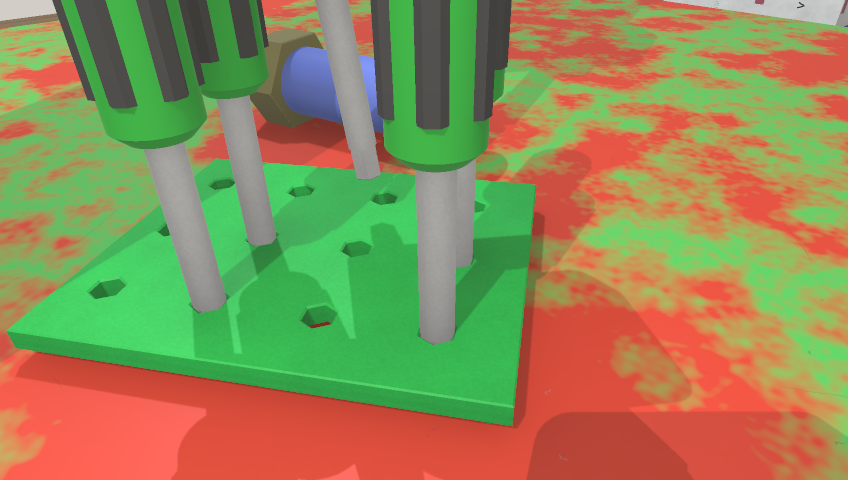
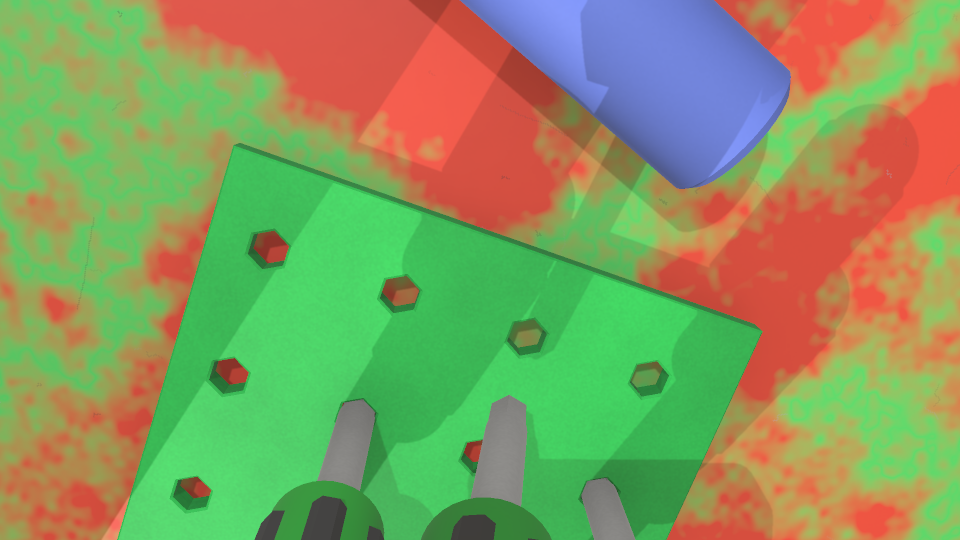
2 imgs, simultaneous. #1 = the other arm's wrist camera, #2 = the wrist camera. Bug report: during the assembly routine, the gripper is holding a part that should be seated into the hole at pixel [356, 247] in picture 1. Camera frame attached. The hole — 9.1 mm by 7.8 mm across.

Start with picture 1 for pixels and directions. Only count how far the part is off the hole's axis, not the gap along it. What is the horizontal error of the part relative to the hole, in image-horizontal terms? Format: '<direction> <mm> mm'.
right 5 mm
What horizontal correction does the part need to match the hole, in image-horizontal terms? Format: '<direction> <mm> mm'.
left 5 mm
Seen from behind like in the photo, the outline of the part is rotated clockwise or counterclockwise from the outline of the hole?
counterclockwise
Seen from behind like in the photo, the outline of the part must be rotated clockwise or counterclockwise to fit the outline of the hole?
clockwise
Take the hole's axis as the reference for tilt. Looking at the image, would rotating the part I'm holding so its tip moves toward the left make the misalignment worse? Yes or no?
No
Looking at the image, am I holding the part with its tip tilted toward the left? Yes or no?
No
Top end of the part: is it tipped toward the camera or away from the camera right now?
away
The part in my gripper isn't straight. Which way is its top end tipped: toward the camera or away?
Away from the camera.
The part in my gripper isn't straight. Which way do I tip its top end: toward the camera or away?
Toward the camera.
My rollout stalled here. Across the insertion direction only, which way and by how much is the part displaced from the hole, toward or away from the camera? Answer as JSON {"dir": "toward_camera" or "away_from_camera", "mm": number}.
{"dir": "away_from_camera", "mm": 17}
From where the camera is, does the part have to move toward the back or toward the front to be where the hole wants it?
front
